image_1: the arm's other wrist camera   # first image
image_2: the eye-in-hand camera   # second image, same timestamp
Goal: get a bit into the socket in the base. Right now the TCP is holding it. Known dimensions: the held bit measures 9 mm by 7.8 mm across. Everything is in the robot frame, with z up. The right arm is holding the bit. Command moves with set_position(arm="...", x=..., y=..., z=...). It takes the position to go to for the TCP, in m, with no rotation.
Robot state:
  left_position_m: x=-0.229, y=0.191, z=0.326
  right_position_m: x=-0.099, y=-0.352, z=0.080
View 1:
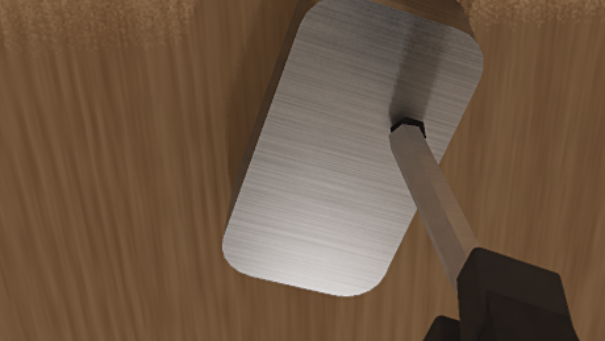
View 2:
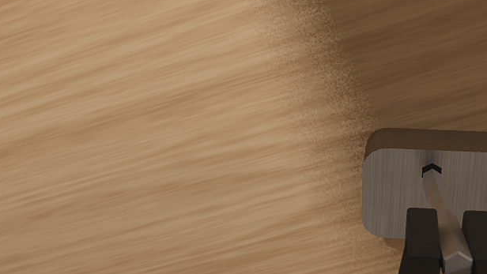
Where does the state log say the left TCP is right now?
x=-0.229, y=0.191, z=0.326
